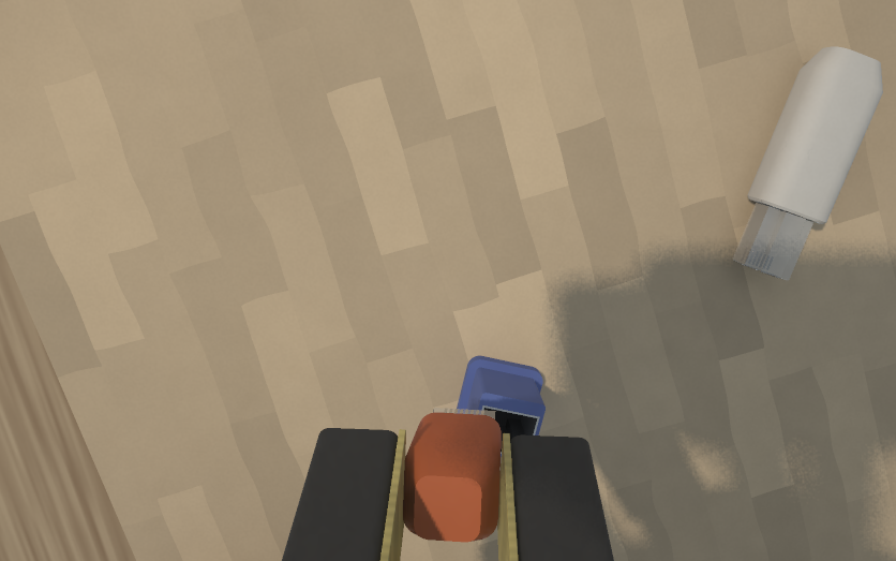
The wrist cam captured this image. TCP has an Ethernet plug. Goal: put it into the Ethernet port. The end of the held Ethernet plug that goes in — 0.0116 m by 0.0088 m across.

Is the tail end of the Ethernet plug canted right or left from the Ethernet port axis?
left
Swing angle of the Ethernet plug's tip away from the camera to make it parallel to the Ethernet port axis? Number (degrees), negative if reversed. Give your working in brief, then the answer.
If it were straight, the Ethernet plug would be seen about 25° from end-on
It's seen about 17° from end-on
Its tail end leans 25 - 17 = 8° towards the camera, so its tip points away from the camera
=> -8
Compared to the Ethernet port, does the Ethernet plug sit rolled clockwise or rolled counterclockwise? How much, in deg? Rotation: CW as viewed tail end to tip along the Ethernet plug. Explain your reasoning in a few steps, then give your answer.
Across its tip, its midline runs from (433, 424) to (494, 427)
Matched to the Ethernet port, that would run from (434, 418) to (493, 433)
So it's rolled about 11° counterclockwise
=> 11 degrees counterclockwise
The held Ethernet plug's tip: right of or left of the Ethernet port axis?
left
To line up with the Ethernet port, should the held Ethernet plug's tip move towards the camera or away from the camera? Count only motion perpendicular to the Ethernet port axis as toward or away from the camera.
away
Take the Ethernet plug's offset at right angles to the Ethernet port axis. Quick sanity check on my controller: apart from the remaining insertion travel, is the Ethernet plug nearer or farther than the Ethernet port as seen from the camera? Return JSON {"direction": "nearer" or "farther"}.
{"direction": "nearer"}
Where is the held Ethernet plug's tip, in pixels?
(464, 426)
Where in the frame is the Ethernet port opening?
(507, 427)
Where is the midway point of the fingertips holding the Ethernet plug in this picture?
(452, 473)
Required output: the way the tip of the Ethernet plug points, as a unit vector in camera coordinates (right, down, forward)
[0.06, -0.04, 1.00]
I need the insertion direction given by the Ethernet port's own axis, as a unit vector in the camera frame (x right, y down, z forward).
[-0.06, -0.17, 0.98]
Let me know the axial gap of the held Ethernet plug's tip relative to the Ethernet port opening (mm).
23.7
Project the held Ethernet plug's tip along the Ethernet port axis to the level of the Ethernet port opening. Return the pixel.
(457, 379)
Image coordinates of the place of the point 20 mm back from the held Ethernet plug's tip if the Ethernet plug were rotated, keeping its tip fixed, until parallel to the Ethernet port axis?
(471, 479)
